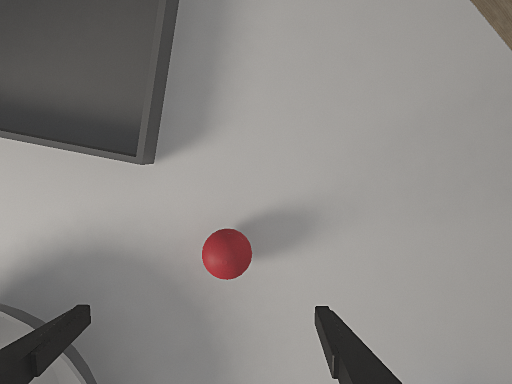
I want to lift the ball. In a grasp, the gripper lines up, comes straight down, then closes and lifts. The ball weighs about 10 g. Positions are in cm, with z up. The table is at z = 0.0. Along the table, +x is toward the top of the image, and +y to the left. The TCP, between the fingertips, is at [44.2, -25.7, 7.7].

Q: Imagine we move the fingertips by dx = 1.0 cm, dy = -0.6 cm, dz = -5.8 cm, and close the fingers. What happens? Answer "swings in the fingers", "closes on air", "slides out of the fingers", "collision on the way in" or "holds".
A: holds

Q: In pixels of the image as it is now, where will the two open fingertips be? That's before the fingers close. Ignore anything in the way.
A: [146, 252] and [307, 252]
